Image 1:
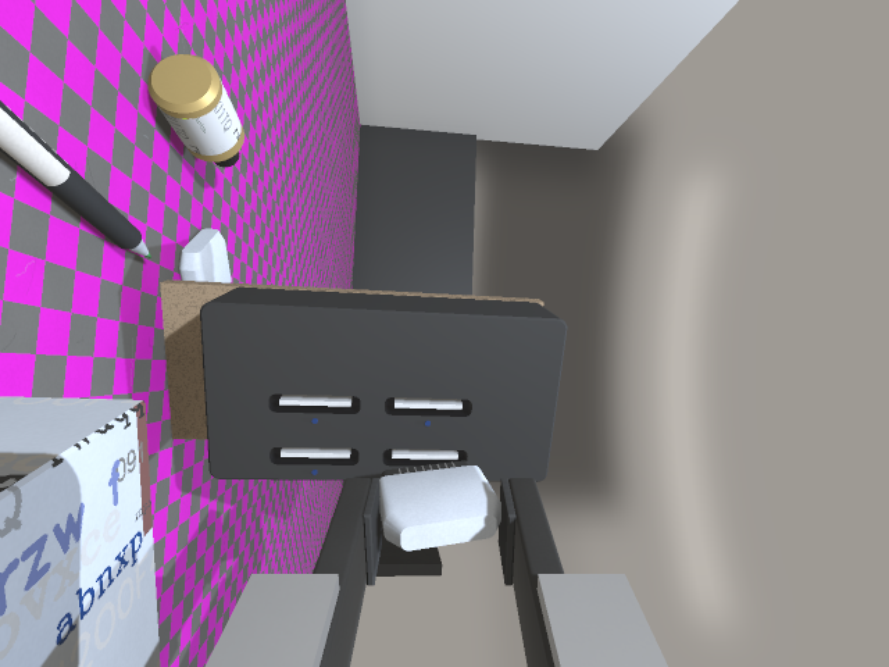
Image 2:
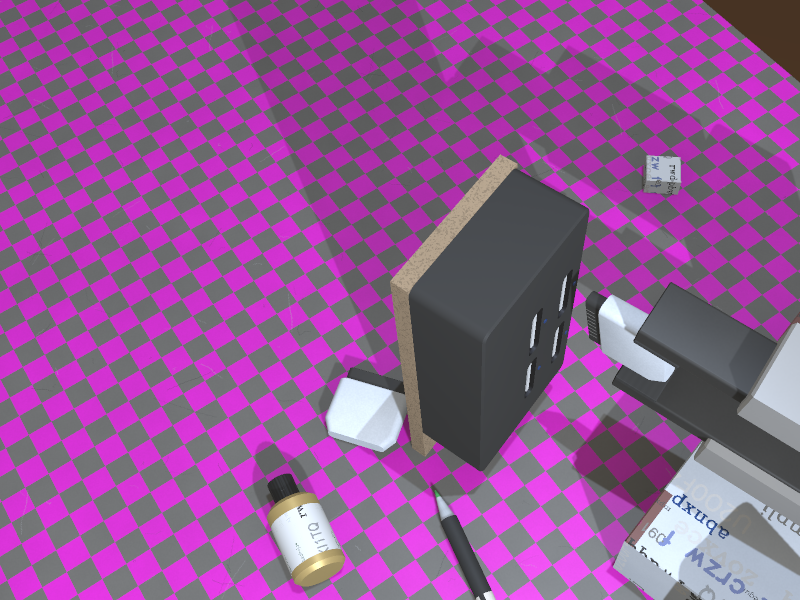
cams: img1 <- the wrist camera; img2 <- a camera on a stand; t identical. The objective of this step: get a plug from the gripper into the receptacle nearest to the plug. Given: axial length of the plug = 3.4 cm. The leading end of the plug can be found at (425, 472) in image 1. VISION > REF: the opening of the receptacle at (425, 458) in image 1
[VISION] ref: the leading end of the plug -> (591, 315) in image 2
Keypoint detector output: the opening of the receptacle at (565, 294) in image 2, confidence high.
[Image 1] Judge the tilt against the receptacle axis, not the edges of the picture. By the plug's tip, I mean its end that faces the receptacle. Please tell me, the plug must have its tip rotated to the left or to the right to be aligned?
To the right.
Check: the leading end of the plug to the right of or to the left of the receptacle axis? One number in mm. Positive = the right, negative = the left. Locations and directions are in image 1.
0
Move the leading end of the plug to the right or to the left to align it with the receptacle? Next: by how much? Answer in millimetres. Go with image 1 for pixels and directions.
0 mm
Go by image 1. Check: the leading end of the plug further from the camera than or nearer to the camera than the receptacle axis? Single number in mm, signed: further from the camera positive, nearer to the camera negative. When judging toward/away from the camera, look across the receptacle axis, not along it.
-2
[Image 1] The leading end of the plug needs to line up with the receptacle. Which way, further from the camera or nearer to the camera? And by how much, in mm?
2 mm further
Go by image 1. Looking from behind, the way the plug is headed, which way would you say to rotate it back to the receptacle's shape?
Clockwise.
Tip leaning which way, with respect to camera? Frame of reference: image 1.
Away from the camera.
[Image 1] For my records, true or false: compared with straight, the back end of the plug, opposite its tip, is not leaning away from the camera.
True
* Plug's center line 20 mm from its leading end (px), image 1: (438, 505)
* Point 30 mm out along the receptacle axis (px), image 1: (431, 507)
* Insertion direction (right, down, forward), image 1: [-0.10, -0.25, 0.96]
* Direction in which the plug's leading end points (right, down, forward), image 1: [-0.23, -0.21, 0.95]
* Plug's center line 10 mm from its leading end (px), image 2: (614, 328)
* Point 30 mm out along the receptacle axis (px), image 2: (633, 335)
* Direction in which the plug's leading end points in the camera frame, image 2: [-0.75, -0.47, 0.47]
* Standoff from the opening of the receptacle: 13 mm
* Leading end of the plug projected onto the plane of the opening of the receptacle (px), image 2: (562, 298)
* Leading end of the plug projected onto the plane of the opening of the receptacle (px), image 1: (423, 454)
